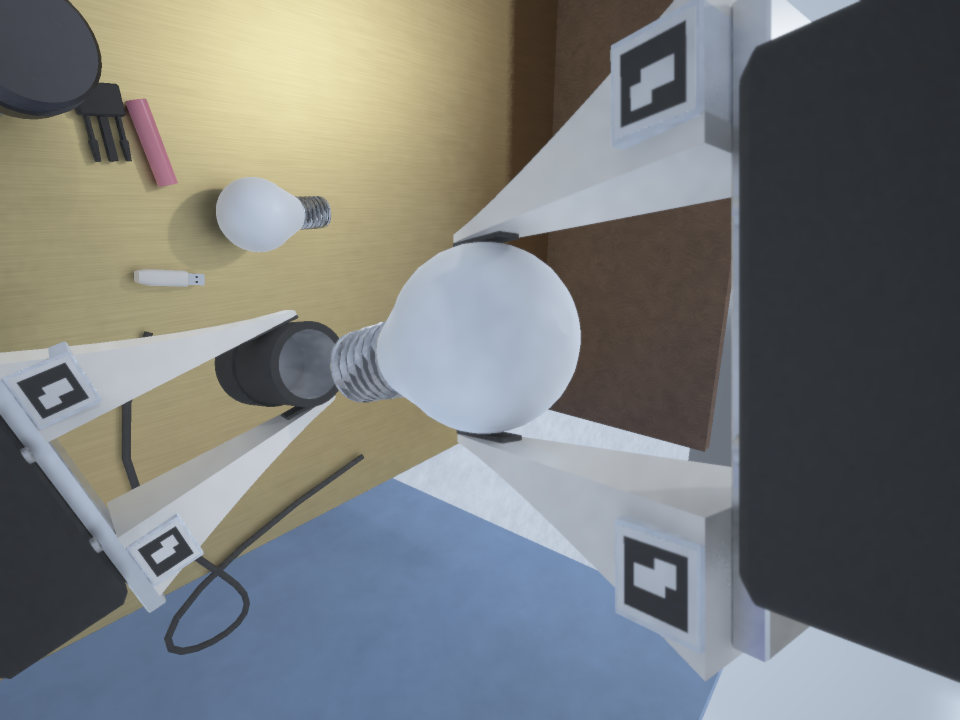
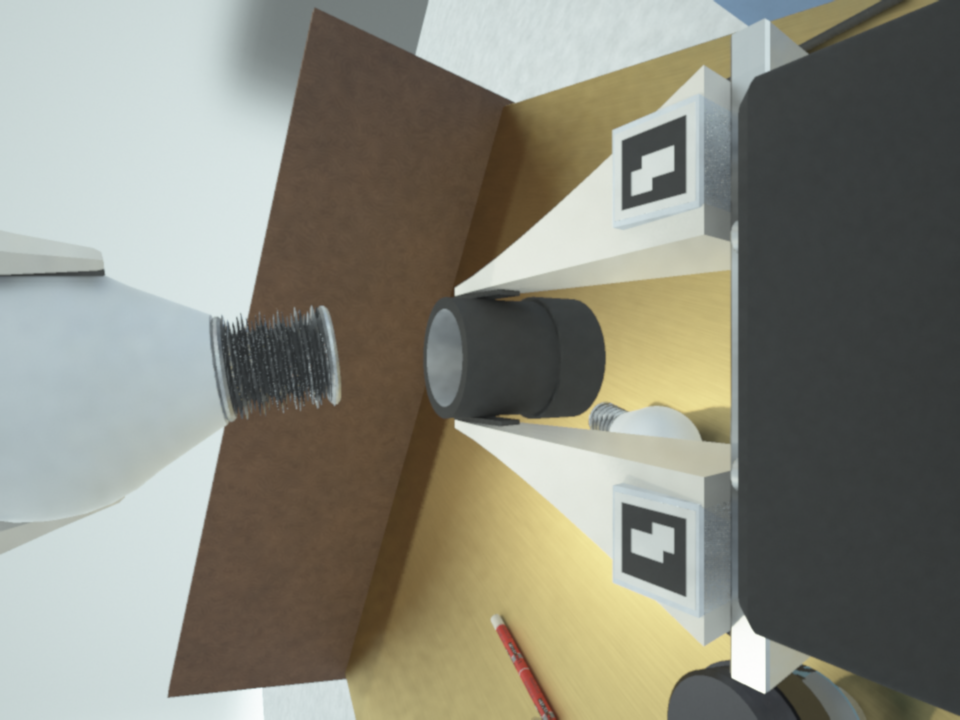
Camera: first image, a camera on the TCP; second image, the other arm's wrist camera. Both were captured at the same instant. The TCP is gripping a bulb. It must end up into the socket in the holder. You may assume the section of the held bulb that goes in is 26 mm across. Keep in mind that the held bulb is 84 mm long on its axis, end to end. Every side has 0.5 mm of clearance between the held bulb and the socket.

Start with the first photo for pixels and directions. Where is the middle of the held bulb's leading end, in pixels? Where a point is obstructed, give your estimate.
(359, 367)
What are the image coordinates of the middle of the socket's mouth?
(311, 364)
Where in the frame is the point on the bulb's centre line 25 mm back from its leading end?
(406, 356)
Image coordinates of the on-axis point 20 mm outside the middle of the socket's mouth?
(342, 364)
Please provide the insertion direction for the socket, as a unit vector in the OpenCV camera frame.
[-0.77, 0.00, 0.64]
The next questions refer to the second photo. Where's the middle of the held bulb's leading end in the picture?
(332, 354)
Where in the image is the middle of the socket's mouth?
(443, 357)
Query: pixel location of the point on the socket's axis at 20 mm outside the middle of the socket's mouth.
(371, 357)
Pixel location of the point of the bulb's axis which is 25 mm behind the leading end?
(224, 369)
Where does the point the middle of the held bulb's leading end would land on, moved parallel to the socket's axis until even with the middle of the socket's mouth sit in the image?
(444, 355)
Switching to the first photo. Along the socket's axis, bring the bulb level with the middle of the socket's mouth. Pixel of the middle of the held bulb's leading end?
(310, 366)
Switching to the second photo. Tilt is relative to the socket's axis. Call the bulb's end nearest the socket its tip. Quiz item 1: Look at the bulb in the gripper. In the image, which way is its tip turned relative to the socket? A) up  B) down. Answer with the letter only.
A
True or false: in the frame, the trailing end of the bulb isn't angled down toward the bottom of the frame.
False
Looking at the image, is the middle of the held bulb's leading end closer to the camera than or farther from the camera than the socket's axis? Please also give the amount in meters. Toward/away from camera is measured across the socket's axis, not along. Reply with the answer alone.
0.0006 m closer
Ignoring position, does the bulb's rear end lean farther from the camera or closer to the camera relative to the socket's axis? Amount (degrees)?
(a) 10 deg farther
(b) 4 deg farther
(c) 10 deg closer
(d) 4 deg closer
b
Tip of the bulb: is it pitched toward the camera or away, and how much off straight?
Toward, 4°
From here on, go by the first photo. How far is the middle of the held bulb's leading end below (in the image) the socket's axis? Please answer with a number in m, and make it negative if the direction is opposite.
0.0009
